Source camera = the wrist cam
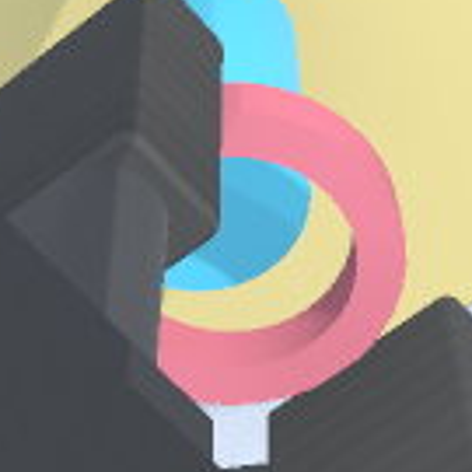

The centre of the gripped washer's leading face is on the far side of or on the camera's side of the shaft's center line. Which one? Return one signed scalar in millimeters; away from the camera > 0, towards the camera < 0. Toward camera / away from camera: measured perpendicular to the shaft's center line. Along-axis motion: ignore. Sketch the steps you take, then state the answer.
Leading end at [230, 232], shaft at [197, 195]
Gap along the axis ≈ 6.4 mm
Pushed straight on, it lands at [230, 196]
Its miss has a component of 0.2 px away from the camera
Scale that way ≈ 10.02 px/mm
Offset = 0.2 / 10.02 = 0.0 mm
=> 0.0
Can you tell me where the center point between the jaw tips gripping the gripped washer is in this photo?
[246, 244]
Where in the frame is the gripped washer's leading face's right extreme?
[399, 234]
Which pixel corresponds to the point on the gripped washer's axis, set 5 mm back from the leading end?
[230, 263]
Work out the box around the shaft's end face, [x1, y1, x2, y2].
[84, 93, 310, 291]
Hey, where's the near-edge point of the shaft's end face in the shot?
[199, 93]
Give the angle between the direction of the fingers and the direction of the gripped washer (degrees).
2
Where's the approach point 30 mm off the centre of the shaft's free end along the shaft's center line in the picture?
[188, 393]
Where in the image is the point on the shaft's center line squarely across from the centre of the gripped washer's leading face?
[195, 231]
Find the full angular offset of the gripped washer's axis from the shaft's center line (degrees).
2
